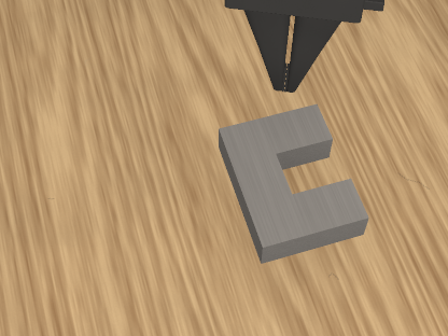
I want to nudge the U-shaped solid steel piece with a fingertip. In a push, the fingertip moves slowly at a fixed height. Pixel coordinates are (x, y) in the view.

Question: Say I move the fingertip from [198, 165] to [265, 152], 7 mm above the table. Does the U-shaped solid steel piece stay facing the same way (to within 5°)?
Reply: No

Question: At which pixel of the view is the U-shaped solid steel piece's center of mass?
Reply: [284, 182]

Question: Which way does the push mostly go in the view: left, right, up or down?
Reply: right
